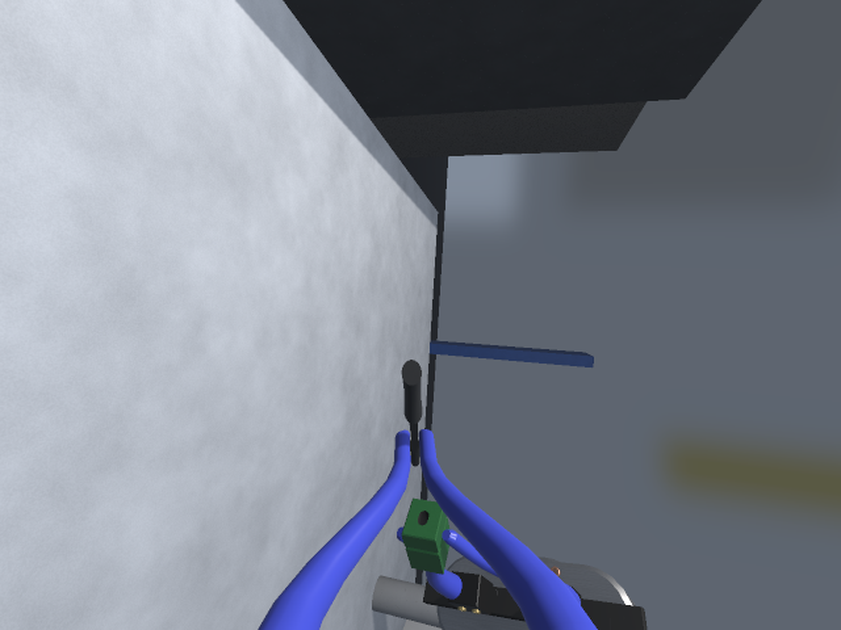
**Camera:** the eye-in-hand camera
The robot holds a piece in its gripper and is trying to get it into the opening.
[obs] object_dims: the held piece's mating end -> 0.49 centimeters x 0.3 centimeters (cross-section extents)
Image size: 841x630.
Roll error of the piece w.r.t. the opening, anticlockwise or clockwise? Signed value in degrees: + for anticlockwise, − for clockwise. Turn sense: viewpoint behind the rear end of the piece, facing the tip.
18
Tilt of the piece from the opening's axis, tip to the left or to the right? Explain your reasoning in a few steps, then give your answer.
Tip at (415, 462)
30 mm back along its center line: (412, 397)
If it were straight, that would be at (399, 396)
The difference has a component of 12.4 px to the right
At about 3.36 px/mm, that's 12.4 / 3.36 = 3.7 mm
Its rear end leans asin(3.7 / 30) = 7° that way, so its tip points to the left
Answer: Left
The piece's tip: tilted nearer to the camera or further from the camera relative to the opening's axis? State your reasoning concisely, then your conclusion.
If it were straight, the piece would be seen about 40° from end-on
It's seen about 37° from end-on
Its rear end leans 40 - 37 = 3° nearer to the camera, so its tip points further from the camera
Answer: Further
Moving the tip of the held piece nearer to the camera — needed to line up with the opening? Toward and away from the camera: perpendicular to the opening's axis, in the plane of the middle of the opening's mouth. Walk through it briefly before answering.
Tip at (415, 462), opening at (423, 517)
Gap along the axis ≈ 25.1 mm
Pushed straight in, it lands at (426, 508)
Its miss has a component of 8.4 px further from the camera
Scale that way ≈ 2.52 px/mm
Offset = 8.4 / 2.52 = 3.3 mm
Answer: Yes
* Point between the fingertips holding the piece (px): (414, 434)
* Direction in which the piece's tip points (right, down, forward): [0.02, 0.85, 0.53]
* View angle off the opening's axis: 33 degrees
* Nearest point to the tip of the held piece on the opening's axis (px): (412, 472)
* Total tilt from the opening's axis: 8 degrees
